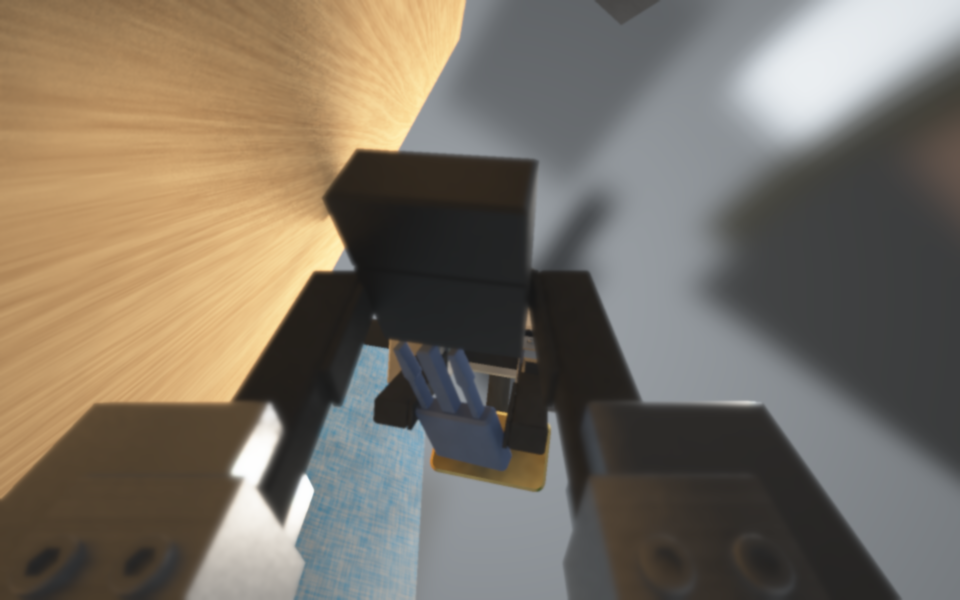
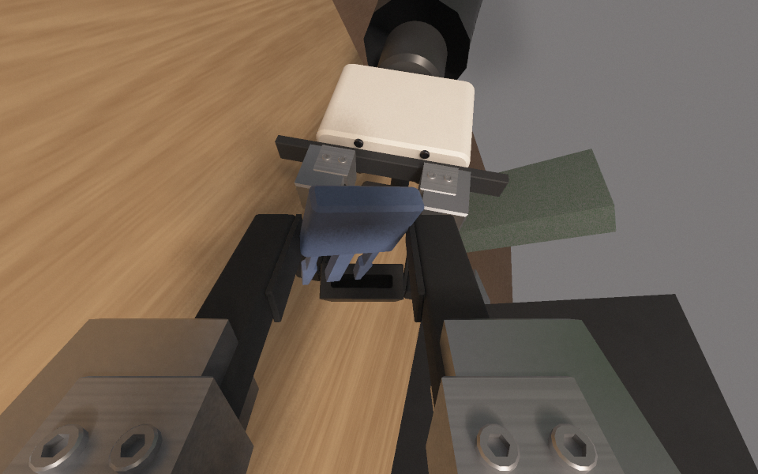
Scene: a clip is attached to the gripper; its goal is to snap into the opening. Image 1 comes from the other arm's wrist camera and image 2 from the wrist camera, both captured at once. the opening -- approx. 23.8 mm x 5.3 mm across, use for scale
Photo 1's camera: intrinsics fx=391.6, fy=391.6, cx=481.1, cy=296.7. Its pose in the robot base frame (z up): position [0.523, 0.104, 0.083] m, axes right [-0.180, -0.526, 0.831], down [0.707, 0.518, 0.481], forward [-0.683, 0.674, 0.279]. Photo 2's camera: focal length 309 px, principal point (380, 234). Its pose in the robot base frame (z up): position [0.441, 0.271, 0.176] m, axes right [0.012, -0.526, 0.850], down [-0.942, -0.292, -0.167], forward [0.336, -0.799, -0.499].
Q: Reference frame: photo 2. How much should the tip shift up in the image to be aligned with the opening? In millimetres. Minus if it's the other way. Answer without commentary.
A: -0.5

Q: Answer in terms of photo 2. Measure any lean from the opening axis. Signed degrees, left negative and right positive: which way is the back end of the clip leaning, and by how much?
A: +16°

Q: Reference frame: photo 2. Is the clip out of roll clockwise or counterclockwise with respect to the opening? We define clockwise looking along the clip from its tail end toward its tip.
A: Counterclockwise

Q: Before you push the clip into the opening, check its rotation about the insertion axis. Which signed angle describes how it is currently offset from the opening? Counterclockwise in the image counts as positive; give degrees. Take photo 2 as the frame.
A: +10°

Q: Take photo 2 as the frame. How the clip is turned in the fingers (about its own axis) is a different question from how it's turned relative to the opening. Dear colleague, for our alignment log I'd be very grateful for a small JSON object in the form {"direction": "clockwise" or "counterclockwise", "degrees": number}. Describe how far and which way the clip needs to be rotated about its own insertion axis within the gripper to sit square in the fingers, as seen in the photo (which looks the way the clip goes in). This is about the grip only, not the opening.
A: {"direction": "clockwise", "degrees": 13}

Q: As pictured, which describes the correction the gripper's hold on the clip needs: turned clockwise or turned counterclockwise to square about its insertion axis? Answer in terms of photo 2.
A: It needs to be turned clockwise.

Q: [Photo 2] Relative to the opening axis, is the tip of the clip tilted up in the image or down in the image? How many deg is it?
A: 16 deg down

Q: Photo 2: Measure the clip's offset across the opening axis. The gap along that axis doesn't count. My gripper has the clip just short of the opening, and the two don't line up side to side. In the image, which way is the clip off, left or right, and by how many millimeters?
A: Left, 10.2 mm

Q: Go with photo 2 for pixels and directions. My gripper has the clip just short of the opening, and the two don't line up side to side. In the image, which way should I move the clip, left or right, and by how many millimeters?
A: Right, 10.2 mm

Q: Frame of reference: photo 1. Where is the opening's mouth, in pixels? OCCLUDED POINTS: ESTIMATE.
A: (458, 325)

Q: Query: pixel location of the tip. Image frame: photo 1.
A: (425, 347)

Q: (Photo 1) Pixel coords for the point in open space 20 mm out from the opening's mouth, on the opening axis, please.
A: (465, 365)

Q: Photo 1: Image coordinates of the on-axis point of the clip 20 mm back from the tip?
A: (448, 398)

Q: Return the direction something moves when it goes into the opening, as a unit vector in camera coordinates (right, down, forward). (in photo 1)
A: [-0.05, -0.62, -0.78]

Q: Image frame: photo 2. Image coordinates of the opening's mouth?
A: (362, 281)

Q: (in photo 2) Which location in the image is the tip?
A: (331, 276)

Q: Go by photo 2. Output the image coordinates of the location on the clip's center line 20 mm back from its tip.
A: (344, 250)

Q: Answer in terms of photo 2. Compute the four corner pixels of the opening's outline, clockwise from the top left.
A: (331, 274), (392, 274), (392, 288), (330, 287)

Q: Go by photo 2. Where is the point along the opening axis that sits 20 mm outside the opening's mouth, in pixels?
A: (361, 275)

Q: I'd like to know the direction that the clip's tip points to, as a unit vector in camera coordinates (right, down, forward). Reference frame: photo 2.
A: [-0.31, 0.49, 0.81]

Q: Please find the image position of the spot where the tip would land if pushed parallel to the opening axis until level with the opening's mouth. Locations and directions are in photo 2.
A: (335, 279)

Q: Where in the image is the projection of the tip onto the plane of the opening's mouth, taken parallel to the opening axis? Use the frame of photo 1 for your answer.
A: (417, 321)

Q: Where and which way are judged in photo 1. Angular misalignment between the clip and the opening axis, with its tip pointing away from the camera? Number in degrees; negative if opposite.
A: 22

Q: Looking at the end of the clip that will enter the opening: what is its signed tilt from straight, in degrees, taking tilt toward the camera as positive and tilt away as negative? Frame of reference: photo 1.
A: -22°

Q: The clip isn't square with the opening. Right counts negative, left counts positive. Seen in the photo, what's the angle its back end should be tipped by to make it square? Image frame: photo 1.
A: 7°

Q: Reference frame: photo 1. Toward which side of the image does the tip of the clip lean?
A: Left
